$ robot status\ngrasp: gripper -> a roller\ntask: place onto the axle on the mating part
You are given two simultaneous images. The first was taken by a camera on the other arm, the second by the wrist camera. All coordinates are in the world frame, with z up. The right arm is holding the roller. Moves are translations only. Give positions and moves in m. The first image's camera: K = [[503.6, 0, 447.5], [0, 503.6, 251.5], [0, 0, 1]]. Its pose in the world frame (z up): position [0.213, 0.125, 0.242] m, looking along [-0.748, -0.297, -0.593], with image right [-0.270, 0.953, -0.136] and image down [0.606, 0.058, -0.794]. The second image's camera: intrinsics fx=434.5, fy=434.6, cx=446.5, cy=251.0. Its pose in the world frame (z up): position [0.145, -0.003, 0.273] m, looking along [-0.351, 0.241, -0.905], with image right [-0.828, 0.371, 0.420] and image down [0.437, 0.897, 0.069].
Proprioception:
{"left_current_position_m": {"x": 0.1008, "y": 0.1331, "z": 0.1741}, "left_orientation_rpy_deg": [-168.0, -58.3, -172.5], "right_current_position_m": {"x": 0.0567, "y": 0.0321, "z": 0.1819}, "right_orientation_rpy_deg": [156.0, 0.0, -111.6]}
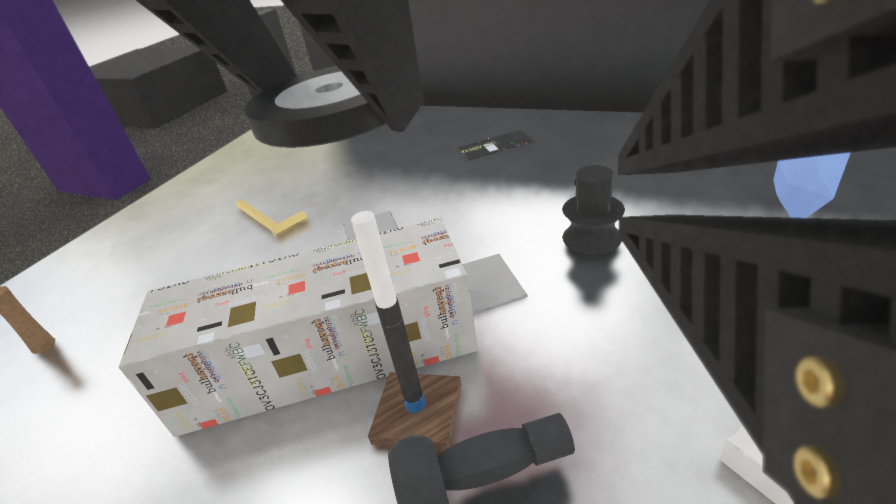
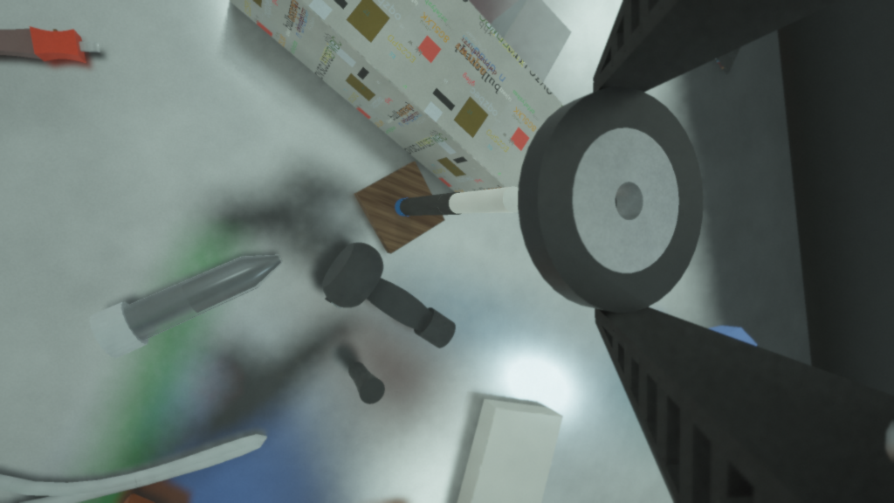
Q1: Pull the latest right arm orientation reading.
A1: [156.0, 0.0, -111.6]
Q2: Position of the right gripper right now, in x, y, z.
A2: {"x": 0.0567, "y": 0.0321, "z": 0.1819}
